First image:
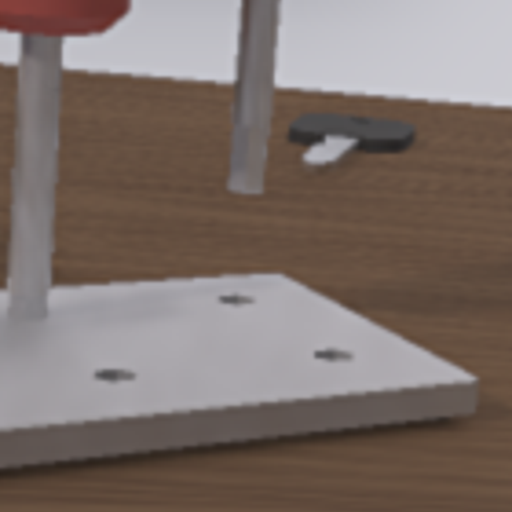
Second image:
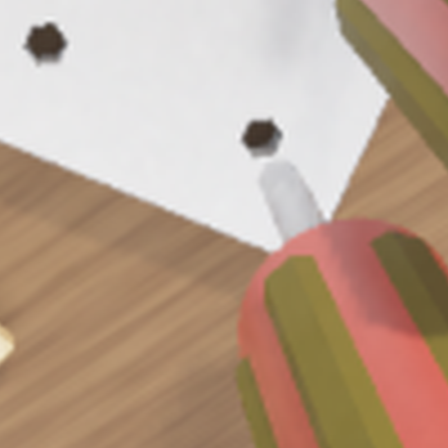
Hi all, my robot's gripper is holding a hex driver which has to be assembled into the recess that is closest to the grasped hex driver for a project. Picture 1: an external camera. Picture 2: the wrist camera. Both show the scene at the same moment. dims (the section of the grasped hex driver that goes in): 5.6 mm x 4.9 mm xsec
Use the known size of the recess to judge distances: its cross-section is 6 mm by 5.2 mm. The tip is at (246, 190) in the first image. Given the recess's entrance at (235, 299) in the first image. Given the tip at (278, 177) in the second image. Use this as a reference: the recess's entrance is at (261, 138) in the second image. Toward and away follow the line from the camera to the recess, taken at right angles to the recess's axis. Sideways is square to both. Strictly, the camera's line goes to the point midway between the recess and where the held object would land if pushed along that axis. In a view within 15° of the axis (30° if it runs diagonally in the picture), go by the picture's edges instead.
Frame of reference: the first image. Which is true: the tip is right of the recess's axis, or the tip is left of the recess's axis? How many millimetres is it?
0 mm

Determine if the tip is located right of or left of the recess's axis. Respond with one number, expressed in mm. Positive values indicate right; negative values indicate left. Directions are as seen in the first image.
0

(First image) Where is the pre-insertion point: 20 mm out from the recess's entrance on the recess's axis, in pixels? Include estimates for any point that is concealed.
(244, 167)

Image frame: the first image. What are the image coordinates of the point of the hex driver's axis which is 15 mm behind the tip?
(253, 89)

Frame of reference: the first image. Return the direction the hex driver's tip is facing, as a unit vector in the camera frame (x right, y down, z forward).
[-0.11, 0.98, 0.15]

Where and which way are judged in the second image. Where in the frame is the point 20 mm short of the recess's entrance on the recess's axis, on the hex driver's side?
(283, 181)

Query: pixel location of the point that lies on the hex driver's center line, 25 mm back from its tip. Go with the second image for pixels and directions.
(310, 244)

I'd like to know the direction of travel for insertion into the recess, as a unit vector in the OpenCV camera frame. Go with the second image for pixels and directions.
[-0.14, -0.47, 0.87]

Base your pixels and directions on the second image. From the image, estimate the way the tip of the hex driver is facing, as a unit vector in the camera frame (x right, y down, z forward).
[-0.14, -0.49, 0.86]

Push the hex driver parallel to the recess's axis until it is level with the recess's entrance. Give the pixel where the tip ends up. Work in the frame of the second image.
(261, 142)

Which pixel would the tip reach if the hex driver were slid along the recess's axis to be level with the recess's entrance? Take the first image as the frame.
(238, 299)
